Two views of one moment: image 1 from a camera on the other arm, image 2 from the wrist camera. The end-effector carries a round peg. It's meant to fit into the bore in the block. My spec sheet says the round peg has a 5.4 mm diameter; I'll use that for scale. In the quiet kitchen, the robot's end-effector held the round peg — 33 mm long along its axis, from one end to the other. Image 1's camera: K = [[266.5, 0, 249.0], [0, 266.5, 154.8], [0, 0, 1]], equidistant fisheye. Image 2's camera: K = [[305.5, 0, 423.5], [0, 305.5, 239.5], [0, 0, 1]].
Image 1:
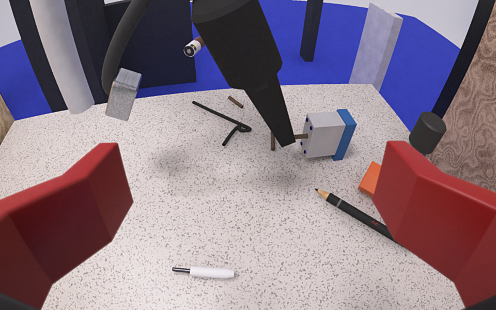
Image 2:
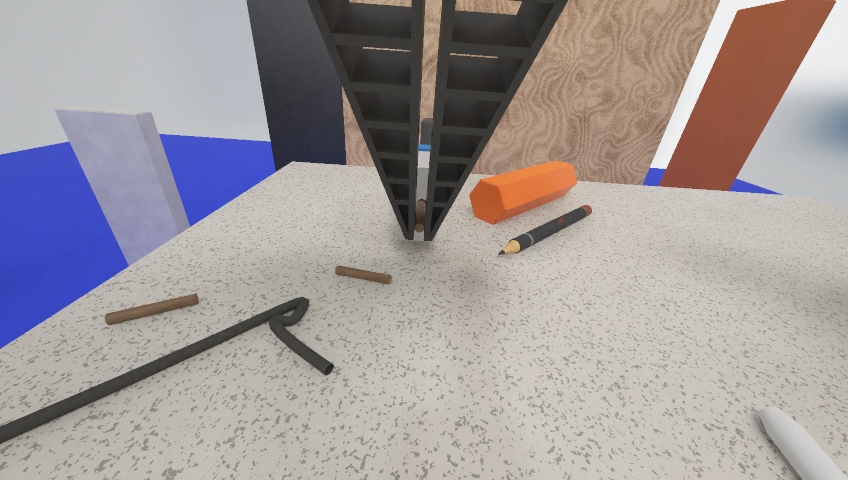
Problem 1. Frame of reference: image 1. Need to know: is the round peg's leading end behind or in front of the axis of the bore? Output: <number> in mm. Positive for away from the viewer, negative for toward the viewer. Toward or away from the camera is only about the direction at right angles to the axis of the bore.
0
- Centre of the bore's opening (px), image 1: (307, 136)
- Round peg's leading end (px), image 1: (306, 135)
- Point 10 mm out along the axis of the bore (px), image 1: (299, 136)
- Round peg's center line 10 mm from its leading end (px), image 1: (298, 136)
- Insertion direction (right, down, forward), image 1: [0.98, -0.10, 0.14]
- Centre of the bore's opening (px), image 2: (421, 204)
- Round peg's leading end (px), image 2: (420, 204)
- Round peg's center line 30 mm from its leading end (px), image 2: (419, 225)
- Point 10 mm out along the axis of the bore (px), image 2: (421, 210)
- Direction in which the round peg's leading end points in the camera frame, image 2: [0.01, -0.48, 0.88]
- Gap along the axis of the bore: 0 mm
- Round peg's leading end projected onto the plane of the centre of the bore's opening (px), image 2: (420, 204)
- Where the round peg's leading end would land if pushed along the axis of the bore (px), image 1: (306, 135)
